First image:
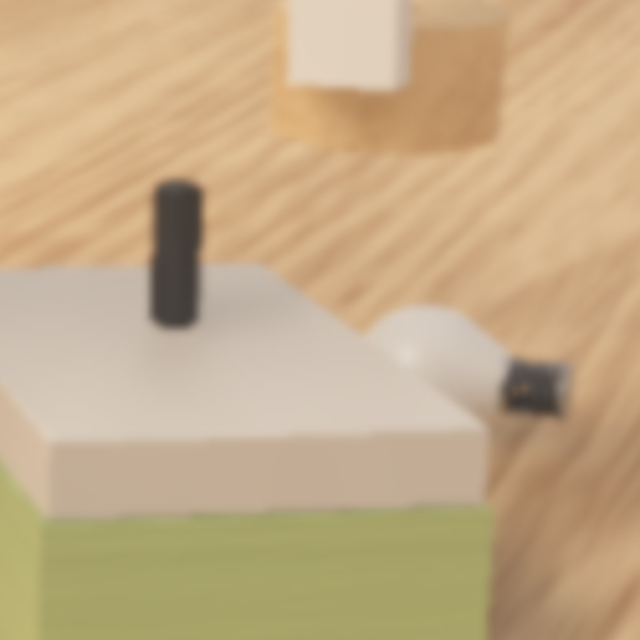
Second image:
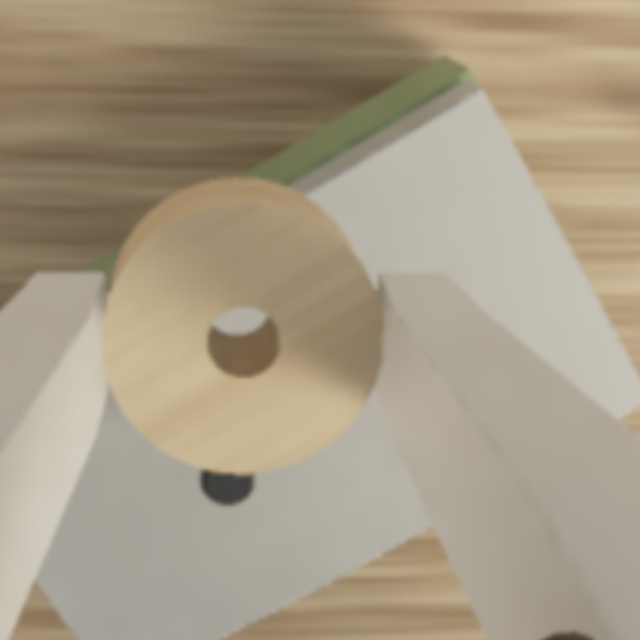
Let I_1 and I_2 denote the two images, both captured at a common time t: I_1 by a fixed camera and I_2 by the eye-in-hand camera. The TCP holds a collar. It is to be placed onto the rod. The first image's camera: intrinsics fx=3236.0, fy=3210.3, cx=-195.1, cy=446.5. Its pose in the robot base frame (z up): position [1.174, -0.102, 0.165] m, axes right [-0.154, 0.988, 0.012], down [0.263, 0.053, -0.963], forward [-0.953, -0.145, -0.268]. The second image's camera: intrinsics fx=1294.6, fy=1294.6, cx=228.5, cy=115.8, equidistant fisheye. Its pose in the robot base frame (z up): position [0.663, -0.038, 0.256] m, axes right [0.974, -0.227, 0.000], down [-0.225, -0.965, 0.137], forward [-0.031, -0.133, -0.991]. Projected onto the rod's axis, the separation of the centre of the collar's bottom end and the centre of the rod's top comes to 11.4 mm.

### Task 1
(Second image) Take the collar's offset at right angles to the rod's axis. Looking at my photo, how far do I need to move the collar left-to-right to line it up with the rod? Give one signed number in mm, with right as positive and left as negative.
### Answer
-1.7 mm

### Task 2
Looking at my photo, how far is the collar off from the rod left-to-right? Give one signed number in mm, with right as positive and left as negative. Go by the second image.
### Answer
+1.7 mm

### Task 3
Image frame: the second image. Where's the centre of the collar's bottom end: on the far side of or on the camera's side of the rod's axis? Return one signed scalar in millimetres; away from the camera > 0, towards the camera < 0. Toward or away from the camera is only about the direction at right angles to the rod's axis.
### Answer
-33.6
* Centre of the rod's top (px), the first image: (179, 182)
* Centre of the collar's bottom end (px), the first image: (384, 130)
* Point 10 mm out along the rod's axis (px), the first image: (182, 122)
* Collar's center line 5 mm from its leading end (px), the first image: (386, 100)
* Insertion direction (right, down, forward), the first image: [-0.01, 0.96, 0.27]
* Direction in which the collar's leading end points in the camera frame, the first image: [-0.01, 0.95, 0.30]
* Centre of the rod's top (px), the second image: (227, 484)
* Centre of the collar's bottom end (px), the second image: (237, 302)
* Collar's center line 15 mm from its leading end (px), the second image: (242, 332)
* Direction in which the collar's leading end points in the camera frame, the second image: [-0.03, -0.12, 0.99]
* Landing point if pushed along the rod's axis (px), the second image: (236, 281)
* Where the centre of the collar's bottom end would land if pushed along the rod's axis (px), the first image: (379, 200)
